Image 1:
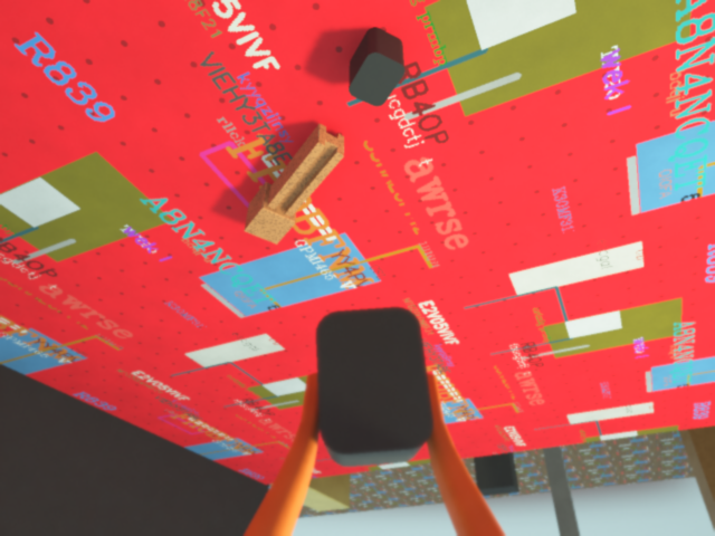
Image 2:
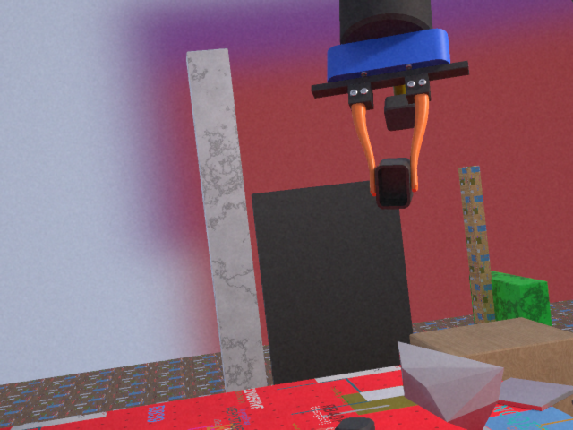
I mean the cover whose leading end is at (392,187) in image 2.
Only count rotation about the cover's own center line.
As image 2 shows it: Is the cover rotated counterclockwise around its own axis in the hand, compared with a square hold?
No

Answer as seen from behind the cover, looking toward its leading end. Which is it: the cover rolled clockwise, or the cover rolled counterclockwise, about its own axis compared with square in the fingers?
Counterclockwise

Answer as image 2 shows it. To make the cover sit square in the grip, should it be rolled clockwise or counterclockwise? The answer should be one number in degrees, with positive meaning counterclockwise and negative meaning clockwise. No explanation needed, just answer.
5
